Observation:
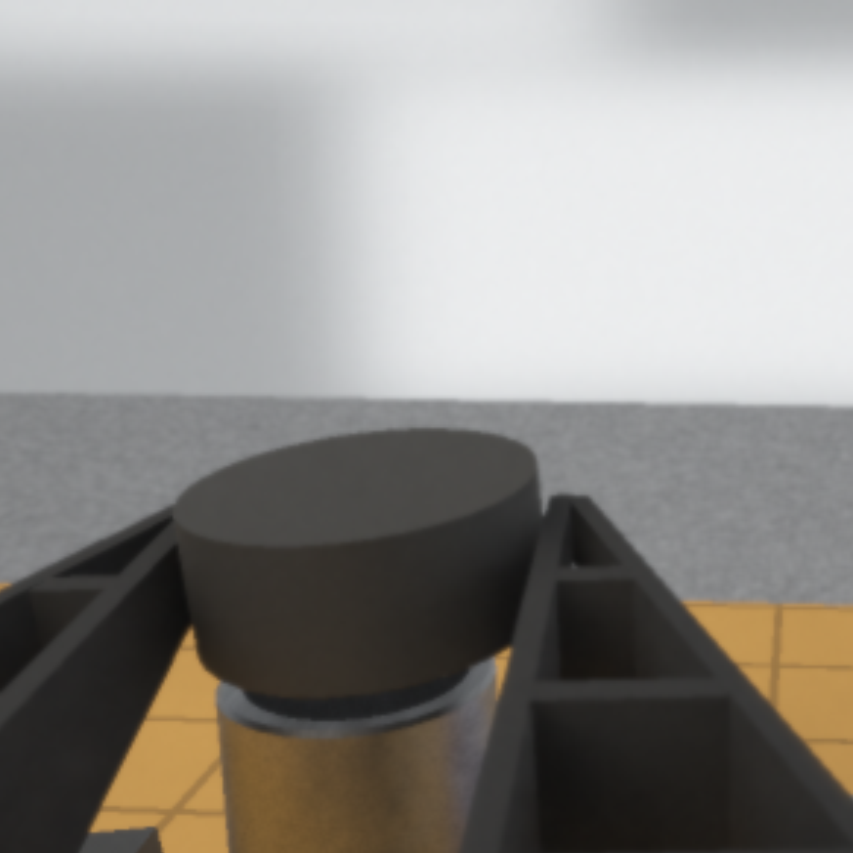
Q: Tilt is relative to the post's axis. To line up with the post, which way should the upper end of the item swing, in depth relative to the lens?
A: Away from the lens

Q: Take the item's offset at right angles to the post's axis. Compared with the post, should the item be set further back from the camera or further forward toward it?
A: Further back

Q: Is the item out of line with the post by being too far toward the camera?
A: Yes

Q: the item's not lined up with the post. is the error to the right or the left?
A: to the right

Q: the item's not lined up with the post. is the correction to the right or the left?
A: to the left

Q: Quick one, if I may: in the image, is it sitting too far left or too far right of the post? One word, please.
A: right

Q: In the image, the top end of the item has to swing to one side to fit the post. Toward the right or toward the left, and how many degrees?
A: Toward the right, 4°

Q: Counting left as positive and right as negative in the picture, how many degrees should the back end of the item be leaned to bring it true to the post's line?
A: -4°
